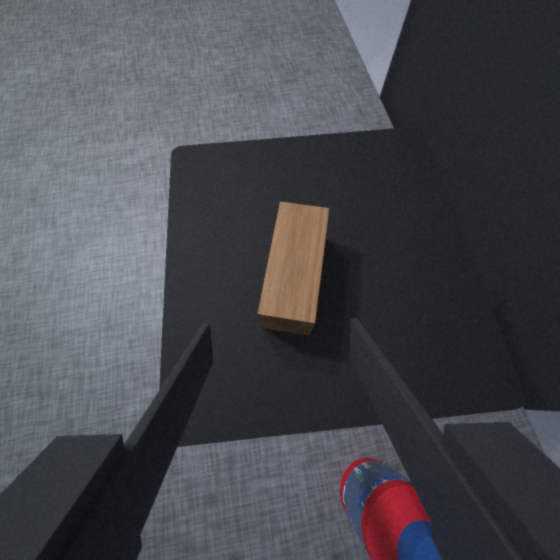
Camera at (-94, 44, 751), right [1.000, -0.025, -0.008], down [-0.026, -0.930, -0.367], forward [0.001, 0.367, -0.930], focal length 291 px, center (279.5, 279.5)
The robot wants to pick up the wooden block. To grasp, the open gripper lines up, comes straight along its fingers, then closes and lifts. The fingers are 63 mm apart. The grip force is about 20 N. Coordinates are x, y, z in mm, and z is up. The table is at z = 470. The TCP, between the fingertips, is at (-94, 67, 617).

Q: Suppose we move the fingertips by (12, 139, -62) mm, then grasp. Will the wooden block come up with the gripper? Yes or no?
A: No

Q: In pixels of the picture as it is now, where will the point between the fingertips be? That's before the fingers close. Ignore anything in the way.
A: (290, 184)

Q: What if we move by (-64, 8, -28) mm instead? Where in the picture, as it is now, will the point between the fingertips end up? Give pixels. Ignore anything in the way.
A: (165, 336)

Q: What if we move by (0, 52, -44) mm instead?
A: (279, 272)
